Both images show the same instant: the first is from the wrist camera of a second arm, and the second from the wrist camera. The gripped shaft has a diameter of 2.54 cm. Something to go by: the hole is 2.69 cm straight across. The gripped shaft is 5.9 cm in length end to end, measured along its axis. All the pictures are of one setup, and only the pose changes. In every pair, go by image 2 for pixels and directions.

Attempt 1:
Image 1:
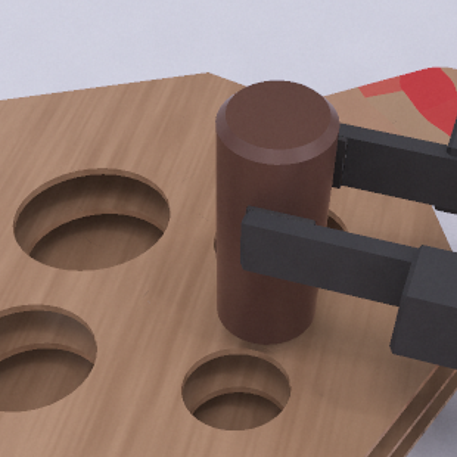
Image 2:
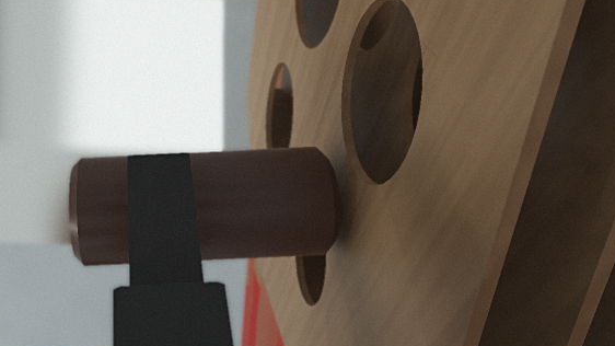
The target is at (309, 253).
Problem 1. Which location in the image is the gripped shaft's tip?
(324, 199)

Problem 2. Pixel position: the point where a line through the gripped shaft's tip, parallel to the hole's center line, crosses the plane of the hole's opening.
(336, 200)

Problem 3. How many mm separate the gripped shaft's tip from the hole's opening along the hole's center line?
2.7 mm

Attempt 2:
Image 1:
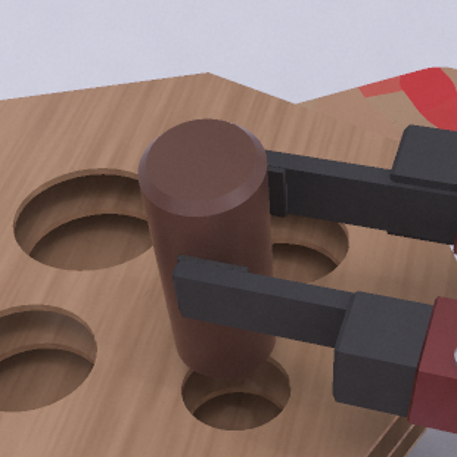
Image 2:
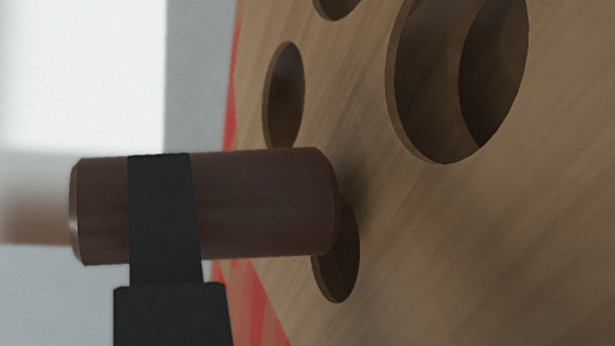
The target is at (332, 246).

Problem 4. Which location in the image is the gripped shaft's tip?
(324, 199)

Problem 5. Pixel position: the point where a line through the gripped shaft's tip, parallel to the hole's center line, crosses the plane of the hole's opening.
(342, 200)

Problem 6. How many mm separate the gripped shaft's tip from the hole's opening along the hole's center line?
4.5 mm
